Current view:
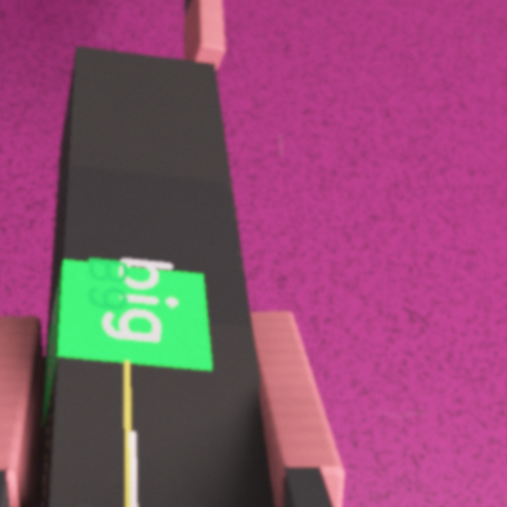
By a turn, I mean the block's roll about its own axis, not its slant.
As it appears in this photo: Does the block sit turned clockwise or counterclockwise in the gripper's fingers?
Clockwise

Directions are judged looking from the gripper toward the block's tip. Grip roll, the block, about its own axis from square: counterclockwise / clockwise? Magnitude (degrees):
Clockwise, 11°
